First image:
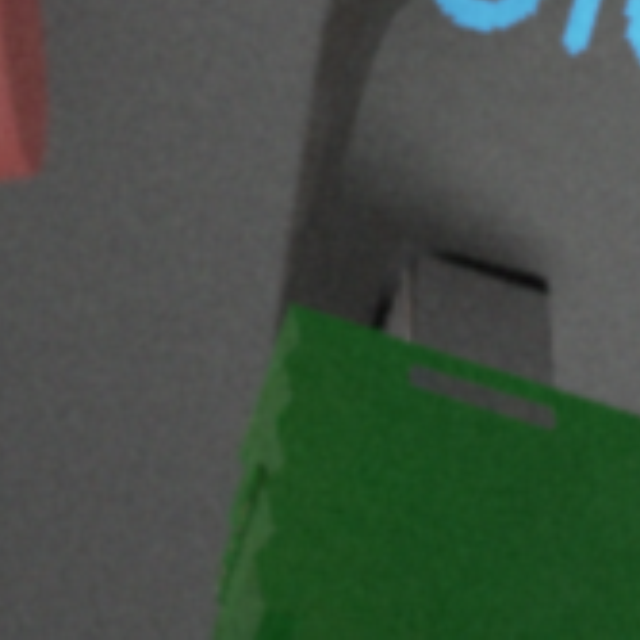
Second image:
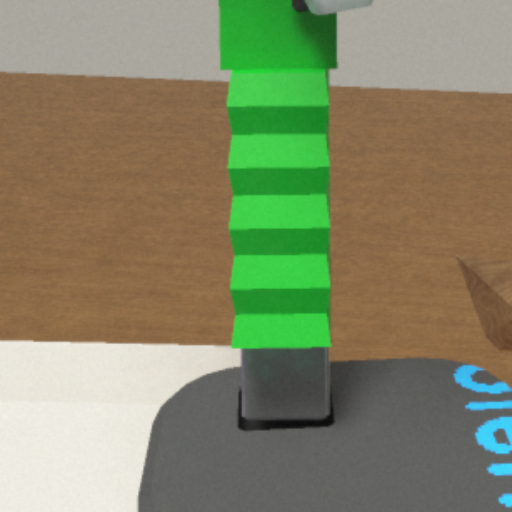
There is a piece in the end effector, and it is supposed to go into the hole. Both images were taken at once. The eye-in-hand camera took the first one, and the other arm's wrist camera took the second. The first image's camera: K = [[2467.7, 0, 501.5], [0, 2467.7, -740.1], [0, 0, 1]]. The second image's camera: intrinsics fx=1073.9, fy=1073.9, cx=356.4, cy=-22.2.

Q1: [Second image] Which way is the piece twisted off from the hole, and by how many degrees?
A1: Clockwise, 3°
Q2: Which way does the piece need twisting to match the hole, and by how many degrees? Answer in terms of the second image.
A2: Counterclockwise, 3°
